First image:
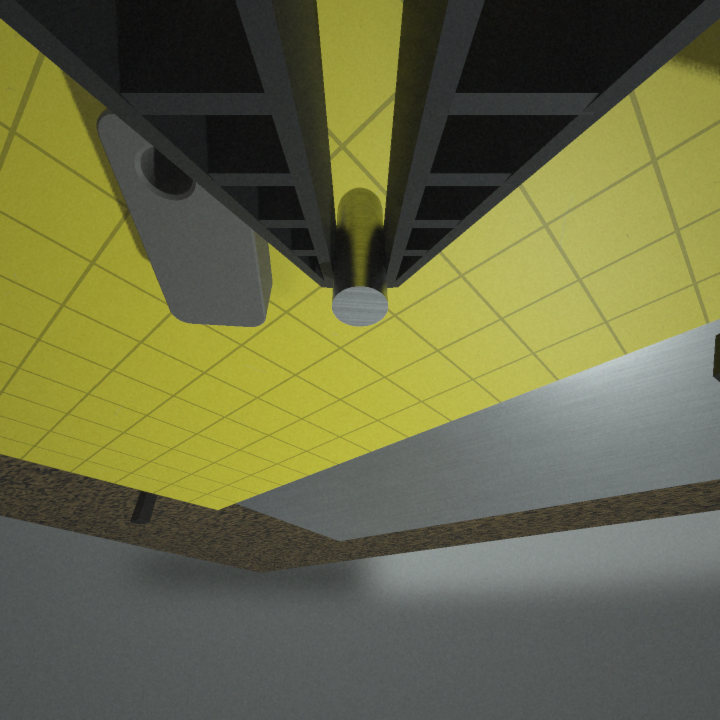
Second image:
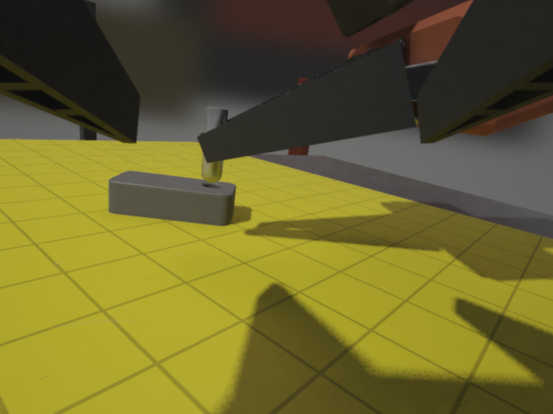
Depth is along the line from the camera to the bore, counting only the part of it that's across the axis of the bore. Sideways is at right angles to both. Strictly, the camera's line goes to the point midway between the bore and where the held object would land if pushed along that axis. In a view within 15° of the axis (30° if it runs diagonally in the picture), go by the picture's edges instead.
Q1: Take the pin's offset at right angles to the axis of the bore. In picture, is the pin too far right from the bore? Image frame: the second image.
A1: No

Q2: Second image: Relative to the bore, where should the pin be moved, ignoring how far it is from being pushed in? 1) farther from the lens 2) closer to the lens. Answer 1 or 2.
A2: 1
